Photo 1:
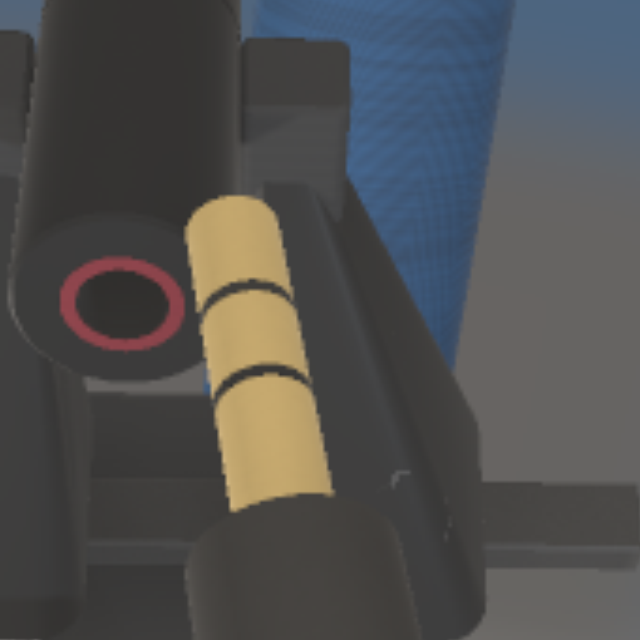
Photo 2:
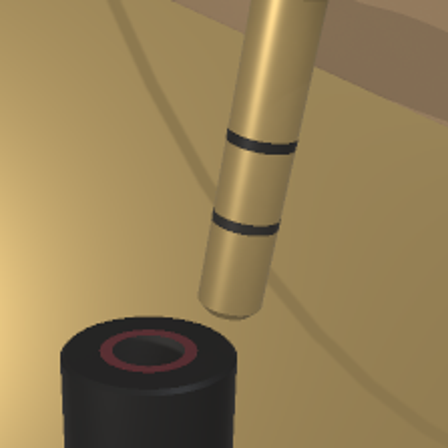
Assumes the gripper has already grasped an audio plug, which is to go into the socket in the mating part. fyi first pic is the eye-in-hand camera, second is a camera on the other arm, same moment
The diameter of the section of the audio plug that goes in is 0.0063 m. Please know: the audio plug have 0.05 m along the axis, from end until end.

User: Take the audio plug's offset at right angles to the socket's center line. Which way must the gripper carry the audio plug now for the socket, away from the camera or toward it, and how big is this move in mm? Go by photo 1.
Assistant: Away from the camera, 8.7 mm.
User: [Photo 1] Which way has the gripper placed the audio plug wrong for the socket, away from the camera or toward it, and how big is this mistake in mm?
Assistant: Toward the camera, 8.7 mm.
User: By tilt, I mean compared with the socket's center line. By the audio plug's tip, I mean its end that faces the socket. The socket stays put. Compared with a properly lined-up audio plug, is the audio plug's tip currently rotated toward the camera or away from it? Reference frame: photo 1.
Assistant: The tip is rotated 2° toward the camera.
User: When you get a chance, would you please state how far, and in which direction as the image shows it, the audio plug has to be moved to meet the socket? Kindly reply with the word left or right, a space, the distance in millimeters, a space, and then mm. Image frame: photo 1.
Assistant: left 7.3 mm
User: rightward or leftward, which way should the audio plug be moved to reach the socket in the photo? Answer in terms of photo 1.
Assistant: leftward
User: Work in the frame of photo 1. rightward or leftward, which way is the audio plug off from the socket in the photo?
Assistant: rightward
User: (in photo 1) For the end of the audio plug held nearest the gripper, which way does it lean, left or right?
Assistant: right
